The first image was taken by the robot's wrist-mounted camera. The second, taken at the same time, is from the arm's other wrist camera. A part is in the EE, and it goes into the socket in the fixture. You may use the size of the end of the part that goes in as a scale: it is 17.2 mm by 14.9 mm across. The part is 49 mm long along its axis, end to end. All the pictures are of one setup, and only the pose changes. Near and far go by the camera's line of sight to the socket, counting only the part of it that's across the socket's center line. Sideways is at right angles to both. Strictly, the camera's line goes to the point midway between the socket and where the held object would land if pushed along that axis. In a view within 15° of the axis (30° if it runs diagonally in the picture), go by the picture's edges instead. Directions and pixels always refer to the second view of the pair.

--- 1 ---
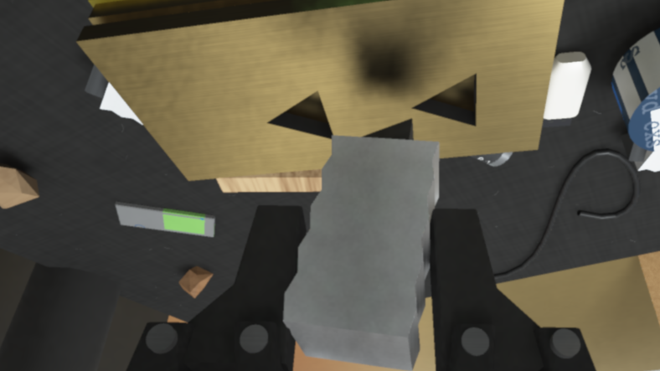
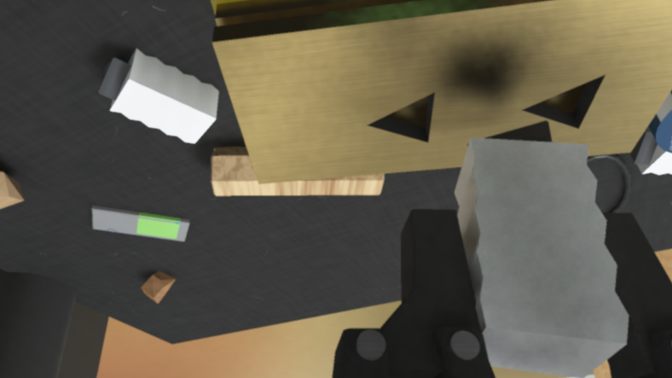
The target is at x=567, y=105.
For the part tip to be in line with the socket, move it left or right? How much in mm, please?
Right, 13.5 mm
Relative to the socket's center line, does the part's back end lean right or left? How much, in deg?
Left, 7 deg
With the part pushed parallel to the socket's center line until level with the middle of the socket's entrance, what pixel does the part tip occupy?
x=502, y=111

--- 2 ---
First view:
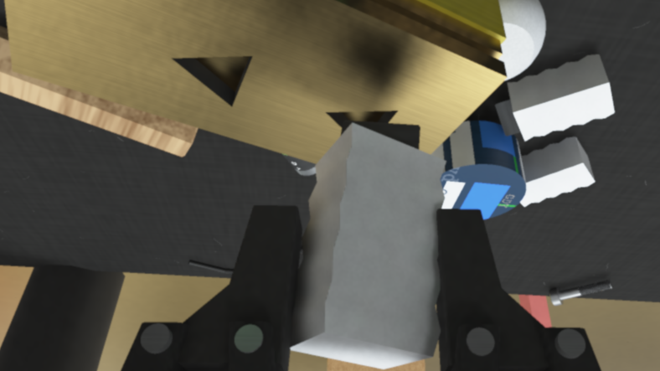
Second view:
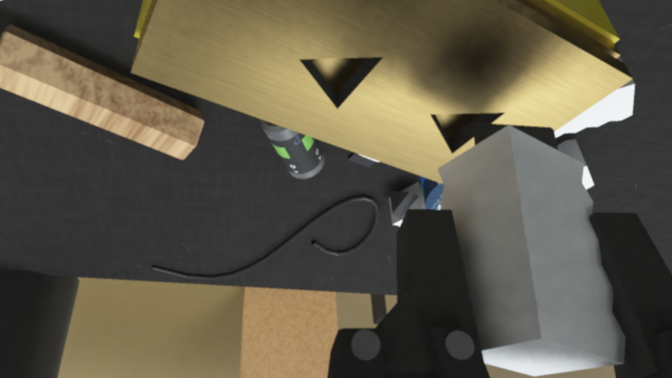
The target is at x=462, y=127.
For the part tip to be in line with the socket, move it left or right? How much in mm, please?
Left, 8.3 mm
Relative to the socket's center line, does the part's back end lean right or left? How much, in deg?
Left, 6 deg
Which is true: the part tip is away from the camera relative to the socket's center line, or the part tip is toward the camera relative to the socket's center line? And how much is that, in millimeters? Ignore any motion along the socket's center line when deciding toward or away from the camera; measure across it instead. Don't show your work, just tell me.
Toward, 5.8 mm
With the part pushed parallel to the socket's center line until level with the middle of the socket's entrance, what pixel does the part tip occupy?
x=493, y=102

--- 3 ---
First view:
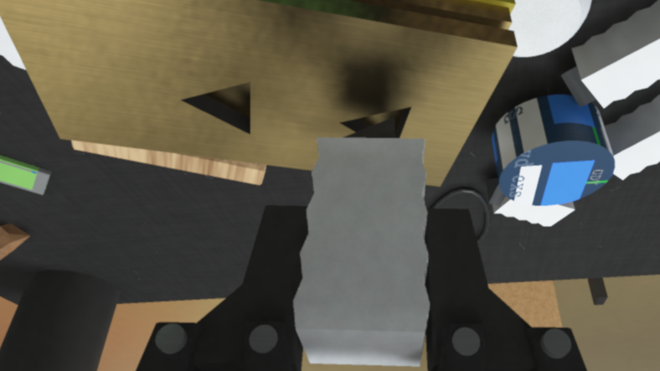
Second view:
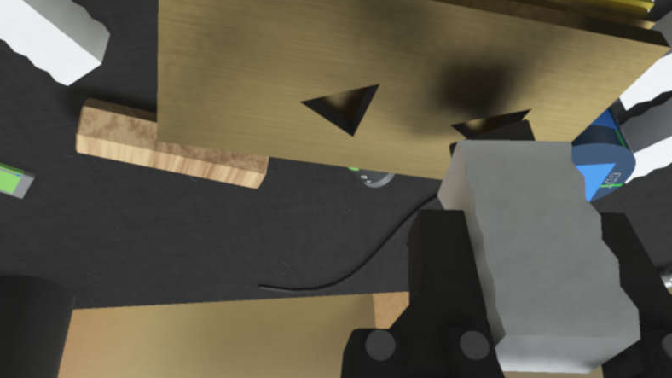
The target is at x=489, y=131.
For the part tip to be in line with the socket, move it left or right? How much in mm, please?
Right, 0.4 mm
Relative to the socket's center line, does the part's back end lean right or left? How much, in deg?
0 deg
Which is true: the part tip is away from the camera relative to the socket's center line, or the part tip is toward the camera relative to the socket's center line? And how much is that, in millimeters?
Toward, 3.2 mm
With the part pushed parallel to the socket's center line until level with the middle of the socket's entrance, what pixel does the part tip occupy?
x=486, y=123

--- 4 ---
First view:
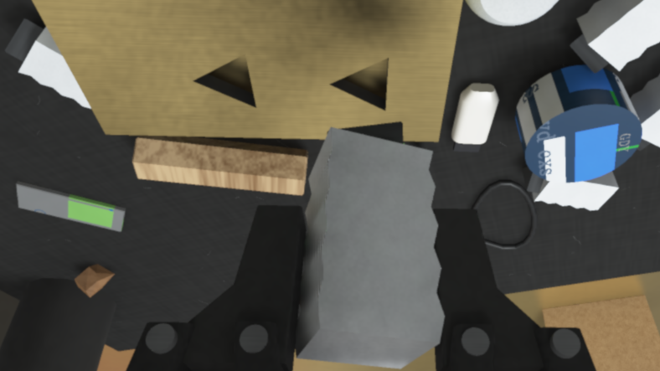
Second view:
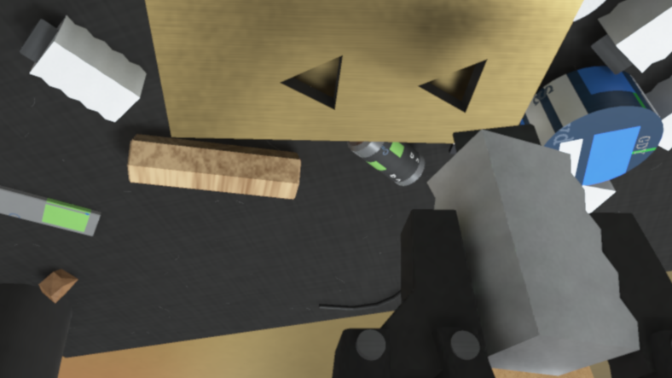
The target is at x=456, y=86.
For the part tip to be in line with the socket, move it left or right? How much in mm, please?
Left, 2.8 mm
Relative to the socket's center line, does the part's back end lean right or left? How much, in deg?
Left, 3 deg
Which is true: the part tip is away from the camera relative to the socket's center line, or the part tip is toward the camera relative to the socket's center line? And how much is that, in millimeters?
Toward, 3.7 mm
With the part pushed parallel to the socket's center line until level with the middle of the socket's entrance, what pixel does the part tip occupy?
x=463, y=72

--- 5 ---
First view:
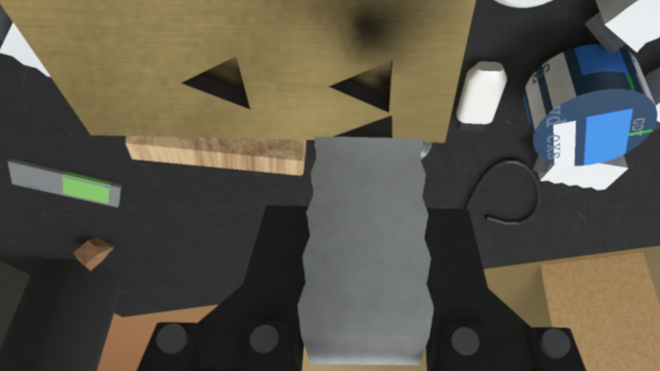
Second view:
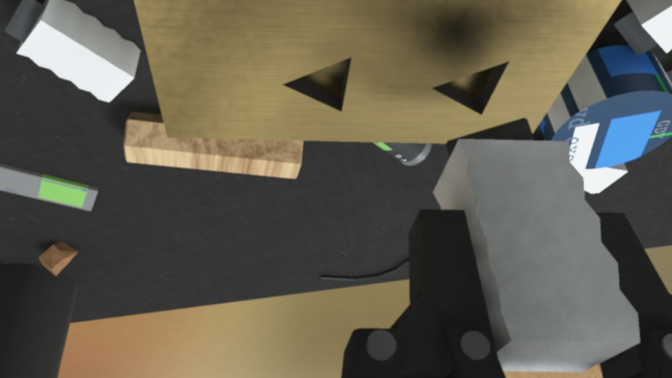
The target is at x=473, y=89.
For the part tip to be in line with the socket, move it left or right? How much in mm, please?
0.0 mm
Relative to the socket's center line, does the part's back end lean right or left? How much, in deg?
0 deg
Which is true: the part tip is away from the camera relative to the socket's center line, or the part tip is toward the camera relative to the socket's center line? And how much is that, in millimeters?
0.0 mm
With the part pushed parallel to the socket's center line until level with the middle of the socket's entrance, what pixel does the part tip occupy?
x=473, y=89
